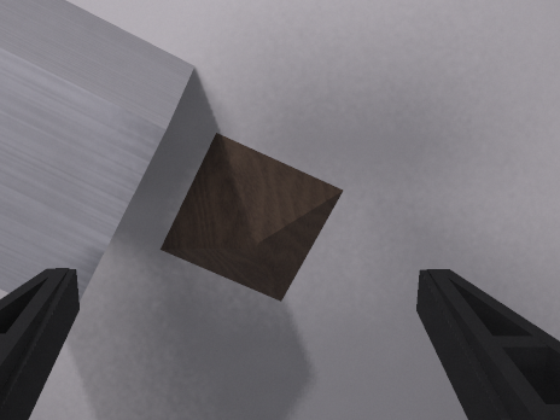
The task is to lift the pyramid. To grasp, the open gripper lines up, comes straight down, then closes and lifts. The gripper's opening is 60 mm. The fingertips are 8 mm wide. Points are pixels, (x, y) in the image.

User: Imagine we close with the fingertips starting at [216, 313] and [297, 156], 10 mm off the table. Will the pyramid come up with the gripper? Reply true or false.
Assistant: false
